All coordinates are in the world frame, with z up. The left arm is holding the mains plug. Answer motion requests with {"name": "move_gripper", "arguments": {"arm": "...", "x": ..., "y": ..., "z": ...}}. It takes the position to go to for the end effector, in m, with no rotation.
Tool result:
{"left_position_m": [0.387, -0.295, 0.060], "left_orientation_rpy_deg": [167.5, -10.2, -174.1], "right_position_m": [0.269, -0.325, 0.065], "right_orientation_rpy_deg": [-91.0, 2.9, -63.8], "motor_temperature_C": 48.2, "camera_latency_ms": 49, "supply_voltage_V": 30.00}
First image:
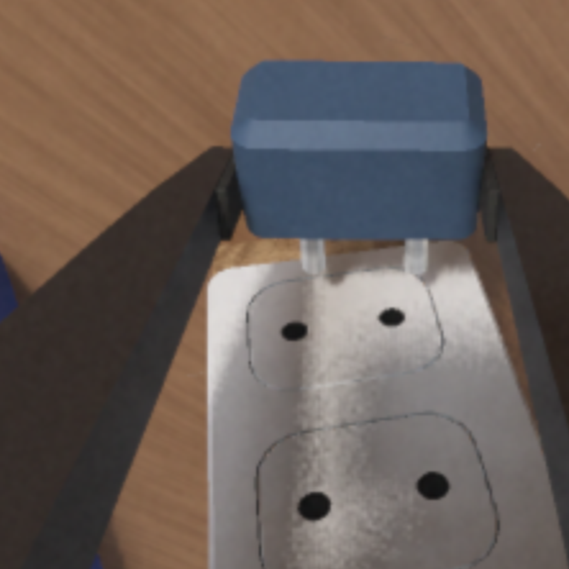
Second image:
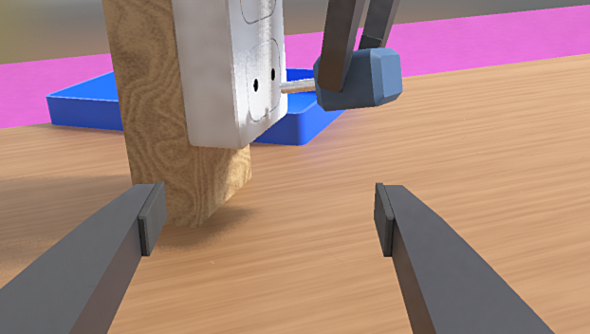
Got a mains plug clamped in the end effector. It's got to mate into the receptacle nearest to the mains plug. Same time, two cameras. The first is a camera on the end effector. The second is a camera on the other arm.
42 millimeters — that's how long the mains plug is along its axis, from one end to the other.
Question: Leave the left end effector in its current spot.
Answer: {"name": "move_gripper", "arguments": {"arm": "left", "x": 0.387, "y": -0.295, "z": 0.060}}

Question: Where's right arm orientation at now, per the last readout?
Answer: [-91.0, 2.9, -63.8]
